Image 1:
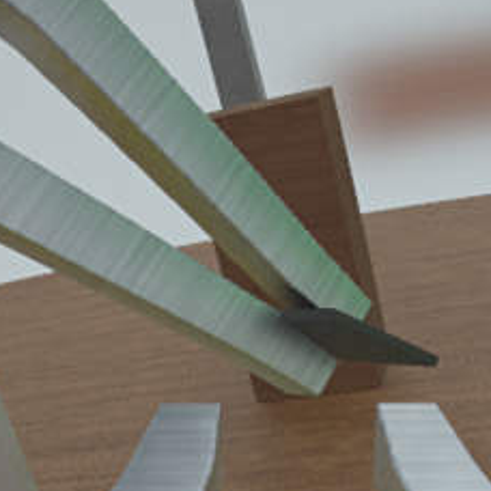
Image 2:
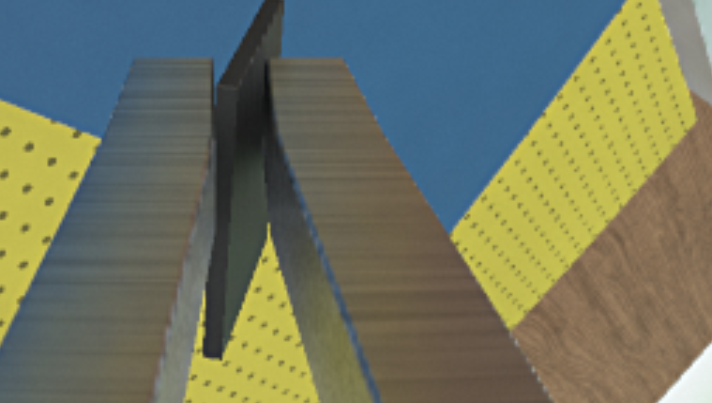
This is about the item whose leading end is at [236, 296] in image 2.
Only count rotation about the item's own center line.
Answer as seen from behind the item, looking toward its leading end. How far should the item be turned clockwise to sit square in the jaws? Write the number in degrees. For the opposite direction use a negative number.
-14
